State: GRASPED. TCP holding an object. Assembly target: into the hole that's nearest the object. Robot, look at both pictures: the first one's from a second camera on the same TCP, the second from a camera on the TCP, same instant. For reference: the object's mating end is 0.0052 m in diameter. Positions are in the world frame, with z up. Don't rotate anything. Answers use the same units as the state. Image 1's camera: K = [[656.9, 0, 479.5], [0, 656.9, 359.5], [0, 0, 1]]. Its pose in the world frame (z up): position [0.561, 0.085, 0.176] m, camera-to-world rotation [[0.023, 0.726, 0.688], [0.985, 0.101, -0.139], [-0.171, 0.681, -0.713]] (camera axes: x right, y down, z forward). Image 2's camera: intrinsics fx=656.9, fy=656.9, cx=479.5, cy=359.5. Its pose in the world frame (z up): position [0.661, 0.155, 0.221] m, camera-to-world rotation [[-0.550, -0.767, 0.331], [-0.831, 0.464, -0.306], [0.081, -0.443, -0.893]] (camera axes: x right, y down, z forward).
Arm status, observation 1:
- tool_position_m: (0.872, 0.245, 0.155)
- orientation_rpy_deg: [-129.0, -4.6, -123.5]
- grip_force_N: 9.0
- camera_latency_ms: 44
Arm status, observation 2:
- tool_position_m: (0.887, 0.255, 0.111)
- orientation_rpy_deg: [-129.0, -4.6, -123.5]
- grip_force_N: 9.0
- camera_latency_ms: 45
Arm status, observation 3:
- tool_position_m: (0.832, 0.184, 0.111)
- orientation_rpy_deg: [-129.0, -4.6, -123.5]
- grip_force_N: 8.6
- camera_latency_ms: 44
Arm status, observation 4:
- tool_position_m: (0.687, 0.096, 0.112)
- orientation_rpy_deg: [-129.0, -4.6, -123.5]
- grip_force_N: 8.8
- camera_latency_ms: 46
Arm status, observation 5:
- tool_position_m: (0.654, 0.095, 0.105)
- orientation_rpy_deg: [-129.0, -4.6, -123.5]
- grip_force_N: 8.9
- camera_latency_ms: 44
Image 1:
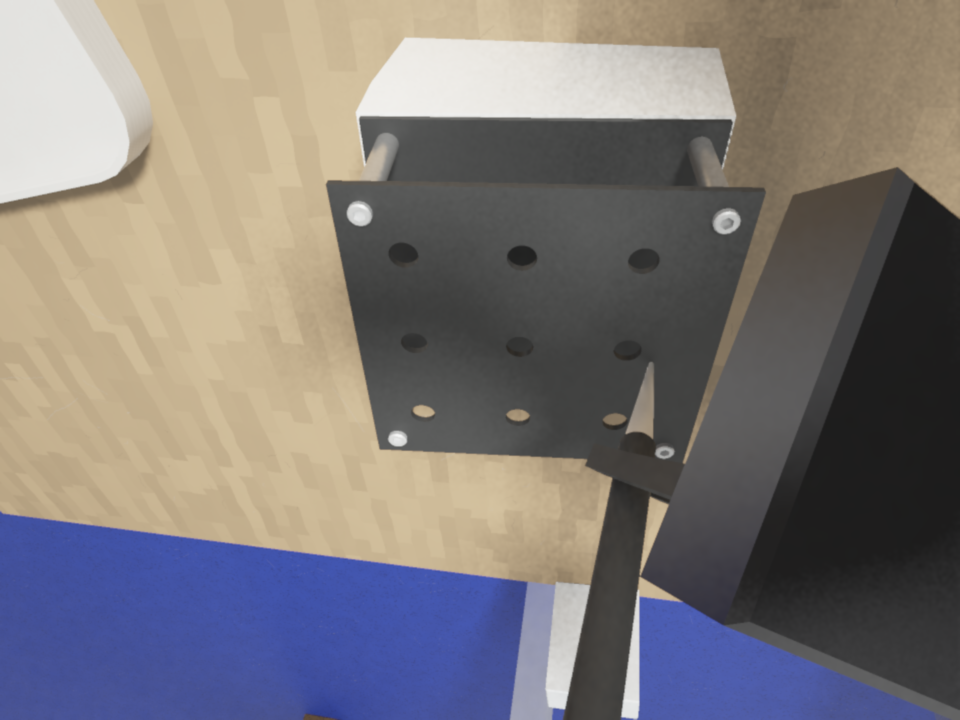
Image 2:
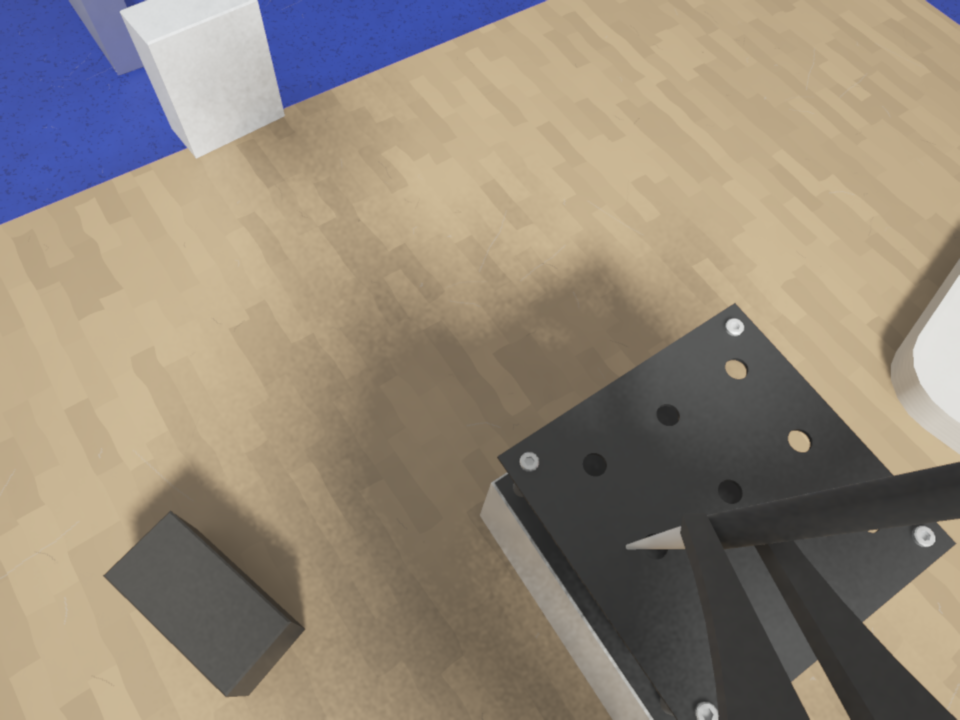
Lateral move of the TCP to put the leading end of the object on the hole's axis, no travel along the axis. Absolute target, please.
(0.651, 0.090, 0.106)
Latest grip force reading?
8.9 N
